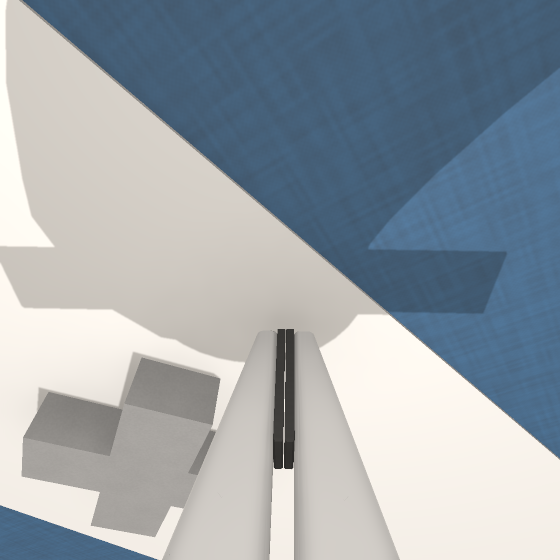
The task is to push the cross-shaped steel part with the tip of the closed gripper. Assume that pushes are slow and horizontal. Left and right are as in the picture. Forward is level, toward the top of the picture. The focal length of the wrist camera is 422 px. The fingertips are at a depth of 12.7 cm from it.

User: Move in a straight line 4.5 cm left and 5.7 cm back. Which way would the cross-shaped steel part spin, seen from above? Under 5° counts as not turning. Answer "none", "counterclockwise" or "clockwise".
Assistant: none
